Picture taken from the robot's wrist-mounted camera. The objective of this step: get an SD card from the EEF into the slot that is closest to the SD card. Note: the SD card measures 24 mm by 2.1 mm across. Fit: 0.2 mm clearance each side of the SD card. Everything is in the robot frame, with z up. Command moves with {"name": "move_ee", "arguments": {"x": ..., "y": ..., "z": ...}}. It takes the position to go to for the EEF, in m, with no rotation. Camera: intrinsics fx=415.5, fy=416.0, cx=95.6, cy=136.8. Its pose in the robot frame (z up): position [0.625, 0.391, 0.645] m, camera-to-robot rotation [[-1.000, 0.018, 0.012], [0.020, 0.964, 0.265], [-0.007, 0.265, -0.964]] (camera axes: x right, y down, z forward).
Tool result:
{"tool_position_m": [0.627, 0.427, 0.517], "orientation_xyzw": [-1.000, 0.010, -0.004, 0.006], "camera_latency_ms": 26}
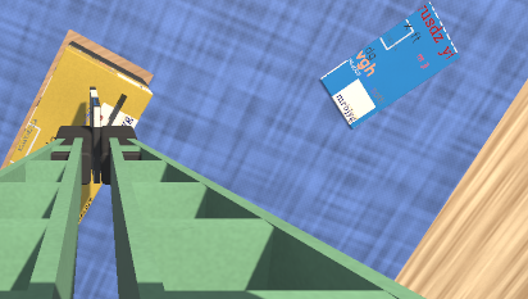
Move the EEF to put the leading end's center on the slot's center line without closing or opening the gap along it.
{"name": "move_ee", "arguments": {"x": 0.621, "y": 0.430, "z": 0.517}}
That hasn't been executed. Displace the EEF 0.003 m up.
{"name": "move_ee", "arguments": {"x": 0.627, "y": 0.427, "z": 0.520}}
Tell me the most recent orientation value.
[-1.000, 0.010, -0.004, 0.006]
